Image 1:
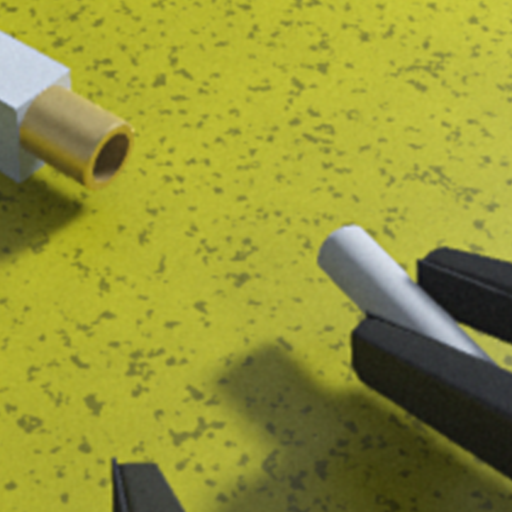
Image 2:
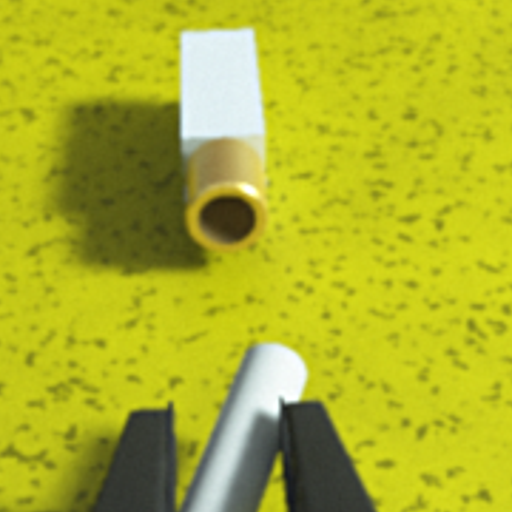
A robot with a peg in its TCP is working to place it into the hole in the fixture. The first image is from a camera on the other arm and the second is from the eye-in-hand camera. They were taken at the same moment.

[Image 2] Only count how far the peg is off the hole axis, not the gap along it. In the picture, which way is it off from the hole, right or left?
right
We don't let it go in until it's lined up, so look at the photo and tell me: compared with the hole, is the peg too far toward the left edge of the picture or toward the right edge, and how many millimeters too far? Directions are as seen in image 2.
Toward the right edge, 5.2 mm
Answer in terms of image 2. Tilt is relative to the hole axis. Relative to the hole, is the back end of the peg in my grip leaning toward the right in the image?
No
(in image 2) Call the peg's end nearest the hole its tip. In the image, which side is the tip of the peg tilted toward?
Right
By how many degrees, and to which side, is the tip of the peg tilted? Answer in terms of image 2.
18° to the right
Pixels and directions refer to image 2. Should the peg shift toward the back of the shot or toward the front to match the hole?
Toward the back
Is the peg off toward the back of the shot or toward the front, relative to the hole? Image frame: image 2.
Toward the front
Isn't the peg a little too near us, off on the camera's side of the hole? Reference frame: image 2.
Yes
